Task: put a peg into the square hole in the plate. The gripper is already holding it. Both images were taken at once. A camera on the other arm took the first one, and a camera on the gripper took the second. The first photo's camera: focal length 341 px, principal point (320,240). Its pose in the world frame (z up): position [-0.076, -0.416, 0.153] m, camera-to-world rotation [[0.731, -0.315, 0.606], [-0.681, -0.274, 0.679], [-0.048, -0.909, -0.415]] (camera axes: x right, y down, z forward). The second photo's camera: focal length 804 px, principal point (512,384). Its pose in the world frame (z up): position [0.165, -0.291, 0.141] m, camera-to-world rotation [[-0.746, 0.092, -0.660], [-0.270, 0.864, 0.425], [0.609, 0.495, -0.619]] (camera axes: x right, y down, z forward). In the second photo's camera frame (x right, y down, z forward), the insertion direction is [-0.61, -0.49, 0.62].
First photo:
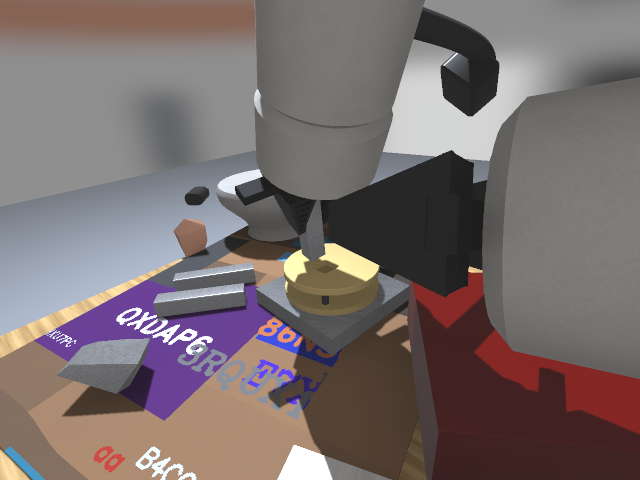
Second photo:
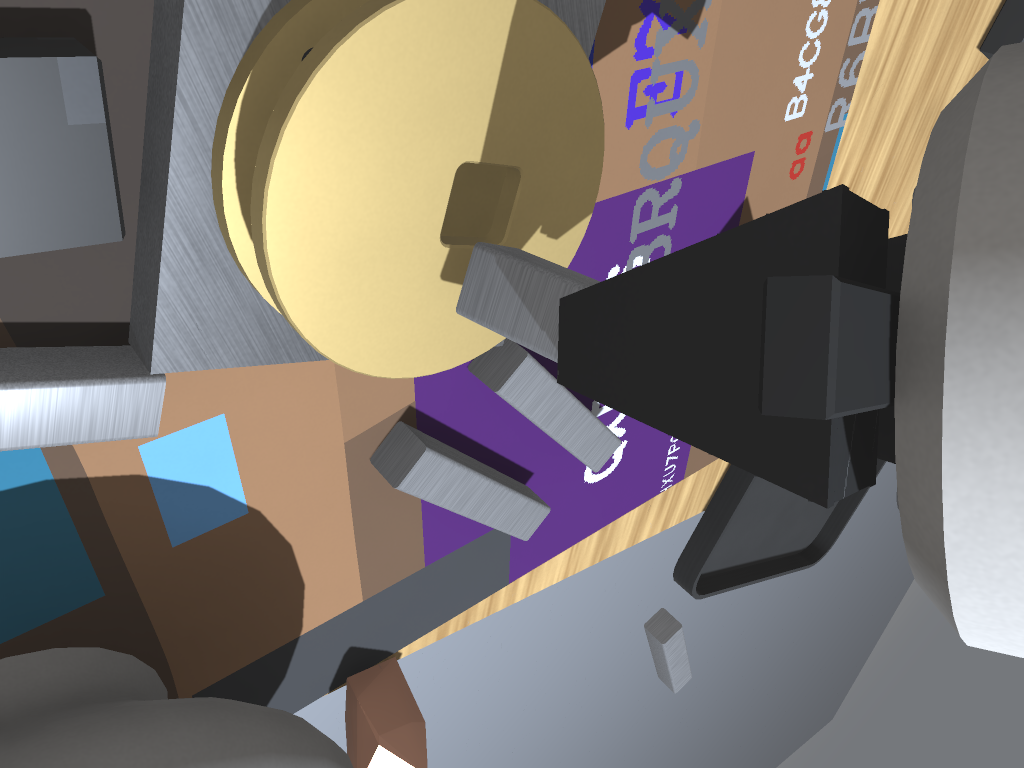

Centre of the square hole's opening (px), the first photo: (325,266)
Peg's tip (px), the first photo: (313,253)
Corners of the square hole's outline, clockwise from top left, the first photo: (310,266), (325,259), (339,265), (324,273)
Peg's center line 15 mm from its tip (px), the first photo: (311,236)
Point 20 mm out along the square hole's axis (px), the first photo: (323,241)
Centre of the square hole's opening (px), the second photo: (482,207)
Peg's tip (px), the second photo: (489,280)
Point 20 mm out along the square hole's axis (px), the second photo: (554,250)
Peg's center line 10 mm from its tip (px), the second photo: (530,299)
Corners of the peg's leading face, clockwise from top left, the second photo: (475,241), (522,249), (501,316), (454,314)
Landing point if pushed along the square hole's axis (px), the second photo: (468,266)
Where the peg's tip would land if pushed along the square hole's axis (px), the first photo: (314,261)

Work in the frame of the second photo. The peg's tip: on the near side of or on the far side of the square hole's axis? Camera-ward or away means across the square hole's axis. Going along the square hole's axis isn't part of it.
Far side

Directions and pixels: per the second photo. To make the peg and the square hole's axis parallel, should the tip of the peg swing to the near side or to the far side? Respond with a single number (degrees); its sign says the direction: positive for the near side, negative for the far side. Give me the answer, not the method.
-5

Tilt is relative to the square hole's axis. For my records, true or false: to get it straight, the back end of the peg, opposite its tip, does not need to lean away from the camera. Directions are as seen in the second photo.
True

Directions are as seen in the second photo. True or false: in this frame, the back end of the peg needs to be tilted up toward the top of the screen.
False

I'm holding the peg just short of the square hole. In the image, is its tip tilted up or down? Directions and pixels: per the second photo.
Down

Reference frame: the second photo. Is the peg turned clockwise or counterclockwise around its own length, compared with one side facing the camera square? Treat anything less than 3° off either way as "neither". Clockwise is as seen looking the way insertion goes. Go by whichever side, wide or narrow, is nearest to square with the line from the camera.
Counterclockwise

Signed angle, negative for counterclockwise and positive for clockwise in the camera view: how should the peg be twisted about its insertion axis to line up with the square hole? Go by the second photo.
-8°

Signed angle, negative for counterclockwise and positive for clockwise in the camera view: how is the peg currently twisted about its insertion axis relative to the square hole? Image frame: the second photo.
8°
